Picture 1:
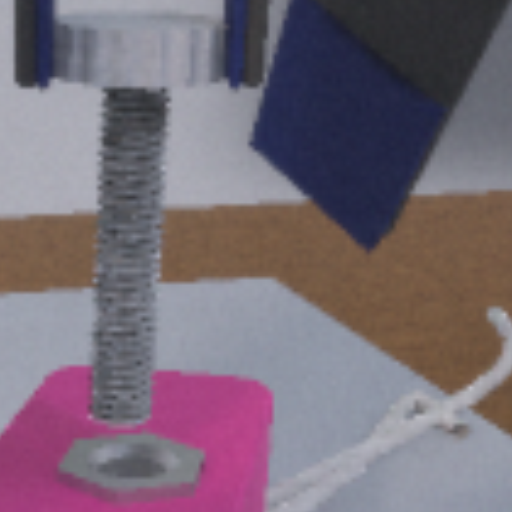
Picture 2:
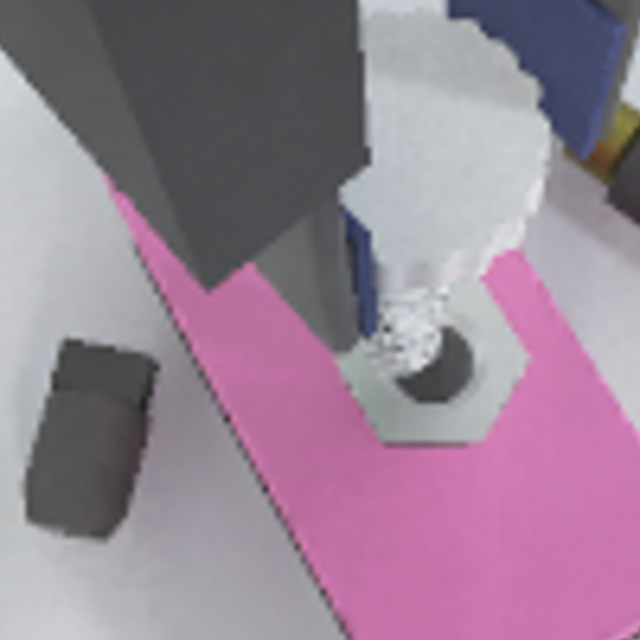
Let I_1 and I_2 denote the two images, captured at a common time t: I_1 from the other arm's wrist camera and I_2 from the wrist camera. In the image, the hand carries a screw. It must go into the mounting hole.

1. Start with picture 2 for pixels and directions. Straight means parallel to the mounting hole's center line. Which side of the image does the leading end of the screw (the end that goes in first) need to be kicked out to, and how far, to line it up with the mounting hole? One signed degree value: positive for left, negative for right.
-2°

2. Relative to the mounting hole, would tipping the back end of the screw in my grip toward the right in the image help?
No

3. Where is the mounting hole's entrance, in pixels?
[432, 359]

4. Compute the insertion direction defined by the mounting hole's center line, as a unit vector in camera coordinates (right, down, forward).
[0.02, 0.35, 0.94]

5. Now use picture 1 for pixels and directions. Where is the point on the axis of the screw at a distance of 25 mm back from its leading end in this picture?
[126, 285]

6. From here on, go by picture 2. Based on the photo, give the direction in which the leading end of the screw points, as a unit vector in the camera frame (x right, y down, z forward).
[-0.02, 0.34, 0.94]

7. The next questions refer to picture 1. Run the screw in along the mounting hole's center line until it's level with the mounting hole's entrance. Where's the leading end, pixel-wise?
[119, 452]

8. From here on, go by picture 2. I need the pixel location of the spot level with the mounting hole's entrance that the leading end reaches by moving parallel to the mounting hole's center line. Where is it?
[402, 351]

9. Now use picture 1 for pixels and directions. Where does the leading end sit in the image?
[120, 415]

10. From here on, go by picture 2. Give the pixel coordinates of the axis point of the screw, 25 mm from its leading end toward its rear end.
[403, 278]

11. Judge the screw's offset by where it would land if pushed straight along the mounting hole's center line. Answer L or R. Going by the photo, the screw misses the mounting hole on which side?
L

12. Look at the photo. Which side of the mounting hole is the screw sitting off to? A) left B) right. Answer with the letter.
A

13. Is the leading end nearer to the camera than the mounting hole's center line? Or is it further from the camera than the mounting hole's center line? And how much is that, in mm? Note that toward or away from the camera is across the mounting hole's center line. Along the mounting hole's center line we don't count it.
1.5 mm further

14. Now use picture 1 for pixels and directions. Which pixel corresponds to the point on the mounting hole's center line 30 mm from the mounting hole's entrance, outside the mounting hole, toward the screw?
[137, 303]

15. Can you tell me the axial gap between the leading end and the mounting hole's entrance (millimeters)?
7.5

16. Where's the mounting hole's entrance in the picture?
[132, 460]

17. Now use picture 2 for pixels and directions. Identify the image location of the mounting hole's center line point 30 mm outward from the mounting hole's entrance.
[429, 291]

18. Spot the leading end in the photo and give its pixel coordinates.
[401, 336]
